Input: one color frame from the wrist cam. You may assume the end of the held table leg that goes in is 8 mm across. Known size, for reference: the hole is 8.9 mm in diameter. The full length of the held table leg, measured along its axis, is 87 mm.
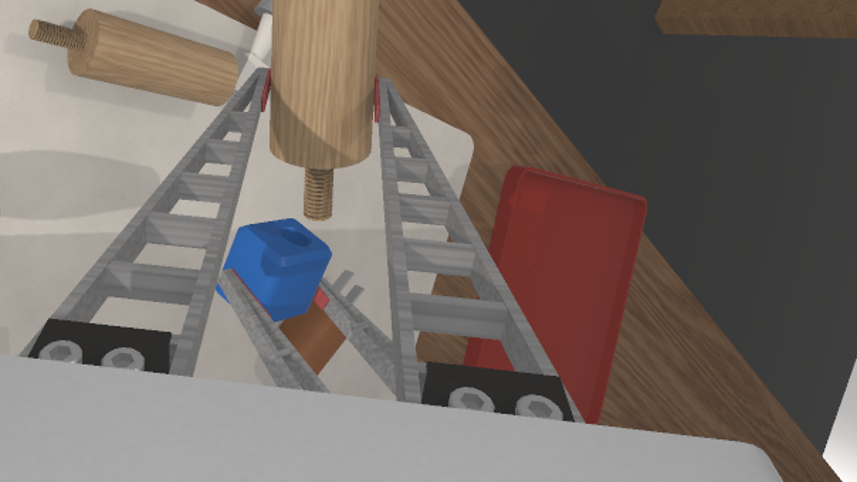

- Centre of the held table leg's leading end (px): (317, 214)
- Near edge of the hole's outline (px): (293, 242)
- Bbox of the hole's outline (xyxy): [281, 227, 310, 245]
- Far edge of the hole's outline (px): (298, 230)
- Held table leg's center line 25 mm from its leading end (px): (320, 131)
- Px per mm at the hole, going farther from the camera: 1.5
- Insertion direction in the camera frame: [-0.33, 0.87, 0.36]
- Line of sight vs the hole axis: 64°
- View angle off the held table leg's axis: 60°
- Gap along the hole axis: 11 mm
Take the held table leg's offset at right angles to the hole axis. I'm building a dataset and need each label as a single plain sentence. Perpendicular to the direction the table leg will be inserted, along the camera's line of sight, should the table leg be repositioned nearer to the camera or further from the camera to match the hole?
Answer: It should be repositioned further from the camera.
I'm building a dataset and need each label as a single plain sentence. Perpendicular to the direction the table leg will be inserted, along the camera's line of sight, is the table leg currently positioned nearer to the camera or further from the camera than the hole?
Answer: It is positioned nearer to the camera.
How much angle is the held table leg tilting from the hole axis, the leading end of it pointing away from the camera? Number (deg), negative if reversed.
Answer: 7
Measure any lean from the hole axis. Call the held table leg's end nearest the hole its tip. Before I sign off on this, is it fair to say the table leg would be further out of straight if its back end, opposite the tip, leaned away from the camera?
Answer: No
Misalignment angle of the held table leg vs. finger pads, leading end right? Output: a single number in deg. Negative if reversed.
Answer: 3
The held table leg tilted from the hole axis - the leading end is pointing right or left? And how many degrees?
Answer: 18° right
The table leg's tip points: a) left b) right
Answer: b
